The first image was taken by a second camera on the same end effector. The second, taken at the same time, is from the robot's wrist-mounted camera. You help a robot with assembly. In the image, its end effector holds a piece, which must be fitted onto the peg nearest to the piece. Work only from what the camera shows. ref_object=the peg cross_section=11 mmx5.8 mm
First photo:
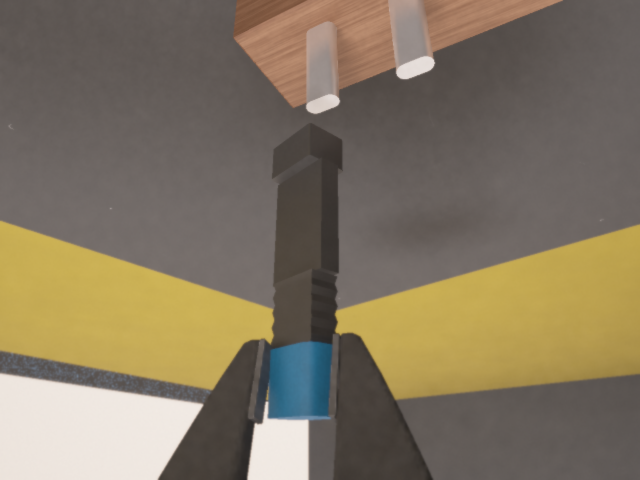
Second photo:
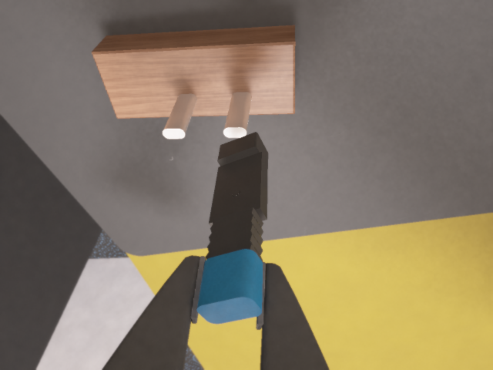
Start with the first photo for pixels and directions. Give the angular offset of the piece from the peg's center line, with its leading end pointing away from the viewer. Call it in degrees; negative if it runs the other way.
-3.1
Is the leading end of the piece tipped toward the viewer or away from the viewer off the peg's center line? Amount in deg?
3.1 degrees toward
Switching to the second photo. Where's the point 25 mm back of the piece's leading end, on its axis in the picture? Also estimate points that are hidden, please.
[240, 186]
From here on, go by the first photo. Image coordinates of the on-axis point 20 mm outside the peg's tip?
[323, 156]
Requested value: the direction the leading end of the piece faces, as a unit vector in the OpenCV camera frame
[0.01, -0.91, 0.40]
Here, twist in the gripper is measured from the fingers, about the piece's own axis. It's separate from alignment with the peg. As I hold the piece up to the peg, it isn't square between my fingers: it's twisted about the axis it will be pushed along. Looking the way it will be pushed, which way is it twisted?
Counterclockwise
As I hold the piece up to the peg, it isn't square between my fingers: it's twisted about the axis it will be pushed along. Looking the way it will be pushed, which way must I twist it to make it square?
Clockwise
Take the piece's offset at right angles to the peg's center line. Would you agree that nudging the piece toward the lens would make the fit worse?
No
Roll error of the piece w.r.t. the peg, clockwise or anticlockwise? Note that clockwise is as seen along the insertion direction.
anticlockwise
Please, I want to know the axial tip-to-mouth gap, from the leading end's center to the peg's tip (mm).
13.4
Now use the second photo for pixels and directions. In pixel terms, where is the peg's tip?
[235, 132]
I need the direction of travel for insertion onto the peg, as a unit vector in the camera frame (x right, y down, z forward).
[0.09, -0.69, 0.72]
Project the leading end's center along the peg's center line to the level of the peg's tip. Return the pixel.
[246, 131]
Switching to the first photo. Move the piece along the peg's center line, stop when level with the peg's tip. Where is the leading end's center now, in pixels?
[307, 110]
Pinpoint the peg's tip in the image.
[322, 104]
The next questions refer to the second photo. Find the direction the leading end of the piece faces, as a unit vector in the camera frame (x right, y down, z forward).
[0.05, -0.66, 0.75]
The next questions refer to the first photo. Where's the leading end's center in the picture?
[307, 144]
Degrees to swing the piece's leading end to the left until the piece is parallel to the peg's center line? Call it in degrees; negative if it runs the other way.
1.0
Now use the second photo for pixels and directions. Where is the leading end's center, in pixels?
[244, 149]
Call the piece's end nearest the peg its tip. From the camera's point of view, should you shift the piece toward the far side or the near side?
The far side
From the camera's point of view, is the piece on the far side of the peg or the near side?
The near side
